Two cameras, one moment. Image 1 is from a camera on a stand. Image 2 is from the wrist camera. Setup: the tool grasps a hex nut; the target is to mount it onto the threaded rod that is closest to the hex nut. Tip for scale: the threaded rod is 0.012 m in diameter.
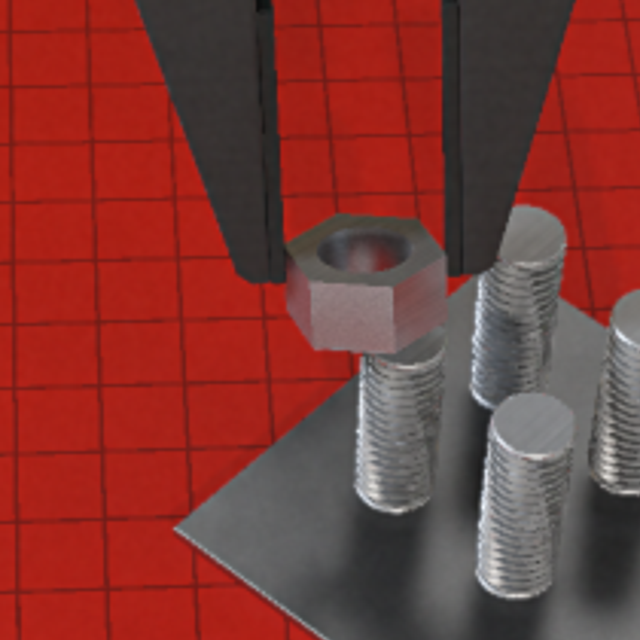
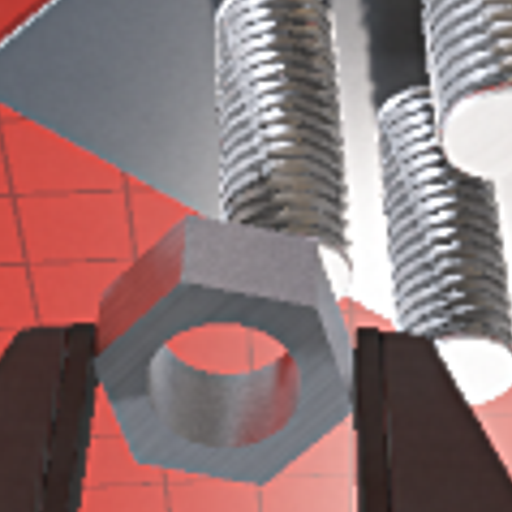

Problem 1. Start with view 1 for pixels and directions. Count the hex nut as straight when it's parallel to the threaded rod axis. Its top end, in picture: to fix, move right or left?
right
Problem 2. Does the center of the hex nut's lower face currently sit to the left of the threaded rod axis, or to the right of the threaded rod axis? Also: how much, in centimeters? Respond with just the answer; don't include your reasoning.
0.55 cm left
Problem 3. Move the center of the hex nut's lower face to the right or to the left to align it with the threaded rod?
Right
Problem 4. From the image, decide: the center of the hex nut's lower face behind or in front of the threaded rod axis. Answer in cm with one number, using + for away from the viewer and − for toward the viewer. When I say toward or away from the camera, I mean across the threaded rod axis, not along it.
-0.04
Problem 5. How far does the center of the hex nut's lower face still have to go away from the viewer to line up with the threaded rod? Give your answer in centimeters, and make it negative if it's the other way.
0.04
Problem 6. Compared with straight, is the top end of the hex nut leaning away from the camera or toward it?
Away
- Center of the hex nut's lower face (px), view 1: (366, 316)
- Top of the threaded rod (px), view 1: (405, 335)
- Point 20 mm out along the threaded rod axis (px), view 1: (413, 233)
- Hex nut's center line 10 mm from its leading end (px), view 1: (364, 250)
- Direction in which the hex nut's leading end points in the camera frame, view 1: [0.02, 0.79, 0.61]
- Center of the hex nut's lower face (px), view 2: (227, 314)
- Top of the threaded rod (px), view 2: (289, 280)
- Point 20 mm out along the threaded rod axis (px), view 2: (300, 477)
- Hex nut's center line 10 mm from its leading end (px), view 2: (223, 385)
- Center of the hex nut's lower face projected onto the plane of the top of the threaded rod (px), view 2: (226, 281)
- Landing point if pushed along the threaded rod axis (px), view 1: (365, 334)
